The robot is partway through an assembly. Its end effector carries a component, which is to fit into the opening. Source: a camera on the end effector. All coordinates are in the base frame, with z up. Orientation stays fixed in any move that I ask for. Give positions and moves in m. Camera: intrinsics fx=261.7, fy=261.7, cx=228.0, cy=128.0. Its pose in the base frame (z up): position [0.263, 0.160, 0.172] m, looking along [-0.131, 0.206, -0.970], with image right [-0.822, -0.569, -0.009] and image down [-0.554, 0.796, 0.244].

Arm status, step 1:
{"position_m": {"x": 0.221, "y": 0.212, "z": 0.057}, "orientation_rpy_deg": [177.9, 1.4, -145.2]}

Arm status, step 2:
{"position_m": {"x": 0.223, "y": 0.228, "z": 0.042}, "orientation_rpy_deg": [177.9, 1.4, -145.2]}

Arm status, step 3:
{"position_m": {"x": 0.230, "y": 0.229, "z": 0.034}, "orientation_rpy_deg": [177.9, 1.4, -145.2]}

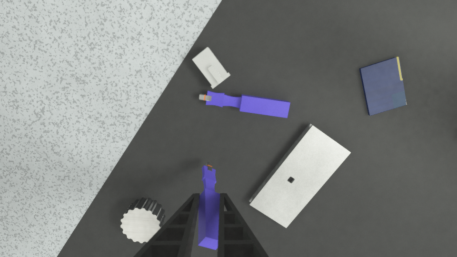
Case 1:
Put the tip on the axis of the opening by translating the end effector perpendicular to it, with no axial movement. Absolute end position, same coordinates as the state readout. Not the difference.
{"x": 0.177, "y": 0.207, "z": 0.034}

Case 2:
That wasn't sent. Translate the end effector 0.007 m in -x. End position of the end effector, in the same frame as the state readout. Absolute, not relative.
{"x": 0.223, "y": 0.229, "z": 0.034}
